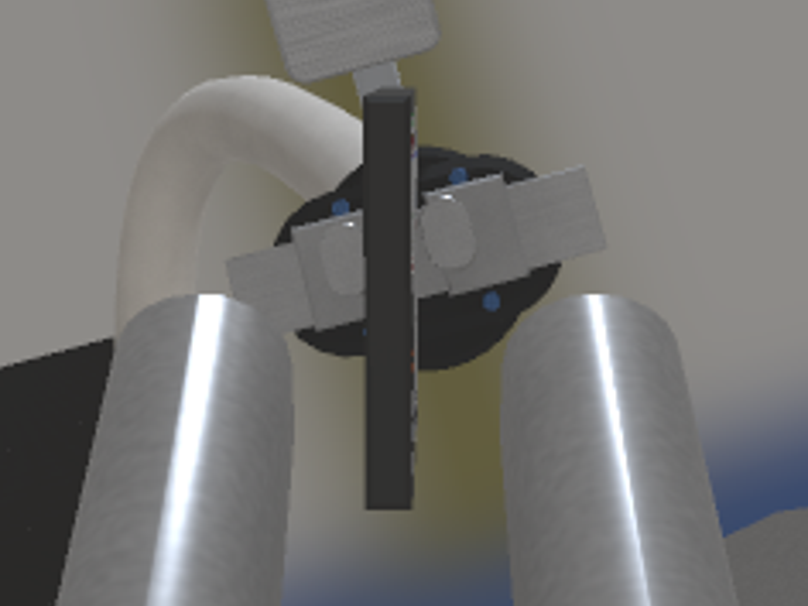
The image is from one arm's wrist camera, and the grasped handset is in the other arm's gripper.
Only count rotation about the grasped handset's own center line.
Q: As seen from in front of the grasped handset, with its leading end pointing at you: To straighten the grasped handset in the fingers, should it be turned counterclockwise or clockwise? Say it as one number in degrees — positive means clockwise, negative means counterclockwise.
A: -15
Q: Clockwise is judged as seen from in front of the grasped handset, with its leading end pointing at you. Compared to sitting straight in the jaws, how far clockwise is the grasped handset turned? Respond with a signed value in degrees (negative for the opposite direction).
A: +15
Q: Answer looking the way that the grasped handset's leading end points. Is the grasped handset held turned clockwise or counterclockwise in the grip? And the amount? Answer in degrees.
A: 15 degrees counterclockwise
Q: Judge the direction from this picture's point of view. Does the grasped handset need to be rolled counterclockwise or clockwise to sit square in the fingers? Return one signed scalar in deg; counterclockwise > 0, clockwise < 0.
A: +15
